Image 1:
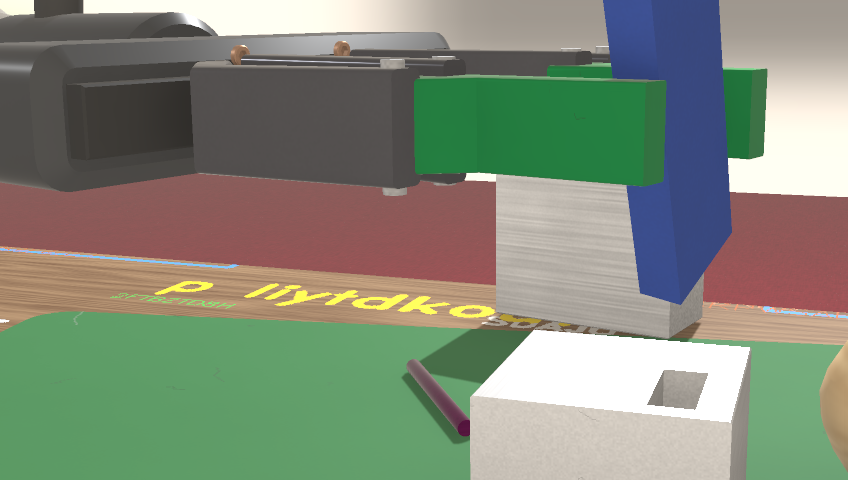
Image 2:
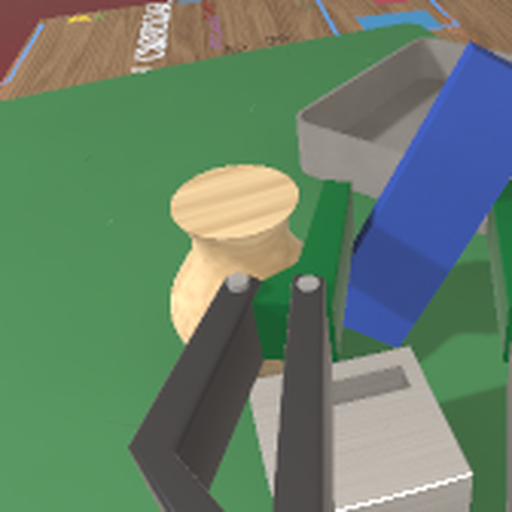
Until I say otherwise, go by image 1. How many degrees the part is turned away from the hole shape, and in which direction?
19° clockwise
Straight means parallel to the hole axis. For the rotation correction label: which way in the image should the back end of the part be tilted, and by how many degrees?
Right, 5°
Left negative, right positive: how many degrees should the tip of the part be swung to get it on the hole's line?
-5°
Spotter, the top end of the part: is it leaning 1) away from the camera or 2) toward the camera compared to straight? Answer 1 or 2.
2
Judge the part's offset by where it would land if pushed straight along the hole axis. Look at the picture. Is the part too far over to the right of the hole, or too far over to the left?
right
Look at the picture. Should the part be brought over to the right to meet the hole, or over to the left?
left
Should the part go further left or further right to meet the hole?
left
